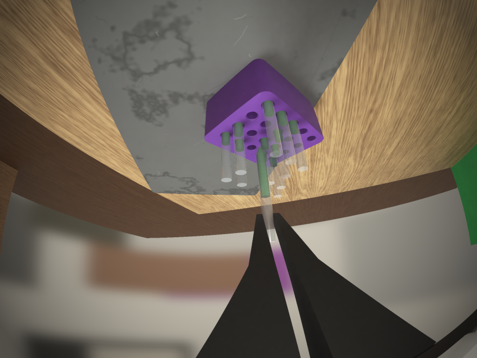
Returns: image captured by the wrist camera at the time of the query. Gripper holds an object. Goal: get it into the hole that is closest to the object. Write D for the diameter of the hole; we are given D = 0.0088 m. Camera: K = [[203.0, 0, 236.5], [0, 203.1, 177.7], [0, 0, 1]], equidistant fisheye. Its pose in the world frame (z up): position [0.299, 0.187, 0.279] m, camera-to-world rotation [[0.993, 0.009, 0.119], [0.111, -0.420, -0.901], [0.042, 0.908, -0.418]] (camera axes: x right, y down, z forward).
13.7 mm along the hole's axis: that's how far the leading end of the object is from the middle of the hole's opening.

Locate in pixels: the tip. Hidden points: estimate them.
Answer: [259, 146]
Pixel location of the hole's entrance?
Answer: [252, 133]
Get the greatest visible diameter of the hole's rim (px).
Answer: 10 px
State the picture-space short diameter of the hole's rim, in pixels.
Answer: 6 px
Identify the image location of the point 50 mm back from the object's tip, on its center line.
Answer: [266, 205]
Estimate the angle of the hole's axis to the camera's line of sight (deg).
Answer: 53°
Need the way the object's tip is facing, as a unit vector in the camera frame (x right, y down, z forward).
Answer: [-0.06, -0.93, 0.37]
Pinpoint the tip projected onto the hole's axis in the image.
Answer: [253, 146]
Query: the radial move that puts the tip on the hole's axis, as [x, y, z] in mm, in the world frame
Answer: [-5.1, -0.9, 0.0]
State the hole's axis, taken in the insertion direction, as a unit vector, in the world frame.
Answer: [0.00, 0.00, -1.00]
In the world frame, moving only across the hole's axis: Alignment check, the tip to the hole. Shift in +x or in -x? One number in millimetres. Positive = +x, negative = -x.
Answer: -5.1
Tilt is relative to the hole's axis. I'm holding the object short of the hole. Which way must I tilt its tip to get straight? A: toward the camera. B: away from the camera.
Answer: B
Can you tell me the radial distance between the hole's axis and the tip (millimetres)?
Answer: 5.2 mm
